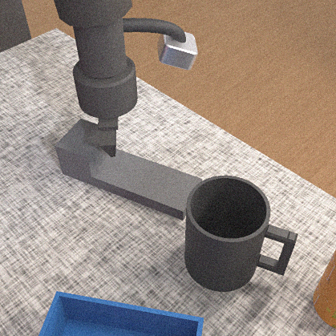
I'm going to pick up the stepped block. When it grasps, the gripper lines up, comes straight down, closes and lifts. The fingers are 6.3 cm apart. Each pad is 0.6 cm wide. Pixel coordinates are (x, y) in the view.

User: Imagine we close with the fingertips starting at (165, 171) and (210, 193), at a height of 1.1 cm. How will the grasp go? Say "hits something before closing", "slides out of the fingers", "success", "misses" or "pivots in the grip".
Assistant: hits something before closing
